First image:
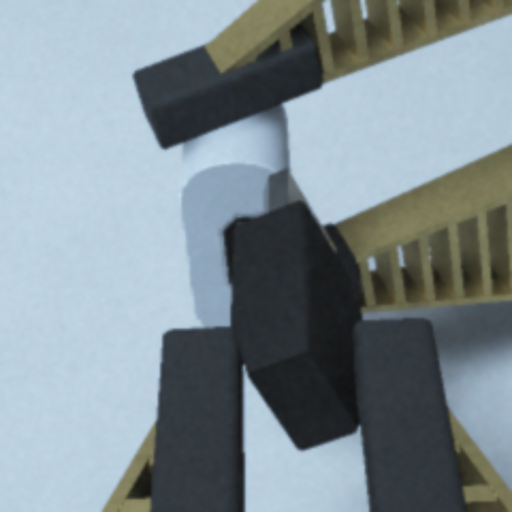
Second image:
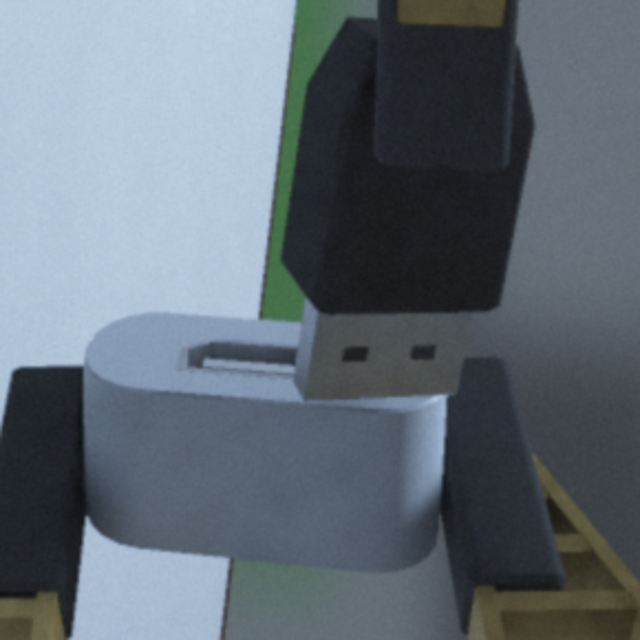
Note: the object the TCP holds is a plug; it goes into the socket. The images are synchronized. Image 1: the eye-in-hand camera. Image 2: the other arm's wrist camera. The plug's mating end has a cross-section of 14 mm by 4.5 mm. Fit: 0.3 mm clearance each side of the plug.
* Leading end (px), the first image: (296, 213)
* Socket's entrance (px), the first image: (244, 256)
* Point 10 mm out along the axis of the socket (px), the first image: (244, 314)
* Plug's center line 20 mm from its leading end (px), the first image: (300, 325)
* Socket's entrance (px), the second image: (263, 359)
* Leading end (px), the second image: (370, 384)
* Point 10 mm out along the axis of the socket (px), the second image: (265, 259)
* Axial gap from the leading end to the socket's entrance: 2.6 mm
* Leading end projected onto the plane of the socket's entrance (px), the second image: (369, 412)
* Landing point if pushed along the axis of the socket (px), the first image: (295, 199)
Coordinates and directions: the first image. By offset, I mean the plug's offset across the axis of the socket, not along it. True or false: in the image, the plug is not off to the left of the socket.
True
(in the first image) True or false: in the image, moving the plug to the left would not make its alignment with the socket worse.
True
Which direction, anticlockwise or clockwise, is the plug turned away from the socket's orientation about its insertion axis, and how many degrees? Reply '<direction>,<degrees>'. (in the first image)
anticlockwise,24
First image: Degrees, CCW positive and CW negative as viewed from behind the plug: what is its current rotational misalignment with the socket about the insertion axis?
24°
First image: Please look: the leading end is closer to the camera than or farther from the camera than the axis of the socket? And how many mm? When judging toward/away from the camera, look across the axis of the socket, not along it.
10.1 mm closer
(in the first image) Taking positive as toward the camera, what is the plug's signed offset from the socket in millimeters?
+10.1 mm
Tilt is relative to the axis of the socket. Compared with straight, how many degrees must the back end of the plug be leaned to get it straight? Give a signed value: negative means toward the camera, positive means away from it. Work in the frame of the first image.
+7°
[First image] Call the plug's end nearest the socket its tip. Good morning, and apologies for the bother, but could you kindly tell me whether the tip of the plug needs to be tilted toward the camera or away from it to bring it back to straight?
Toward
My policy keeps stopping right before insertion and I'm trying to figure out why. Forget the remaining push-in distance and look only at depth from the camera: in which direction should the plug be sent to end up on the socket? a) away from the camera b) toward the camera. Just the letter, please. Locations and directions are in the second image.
a
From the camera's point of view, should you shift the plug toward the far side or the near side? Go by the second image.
The far side
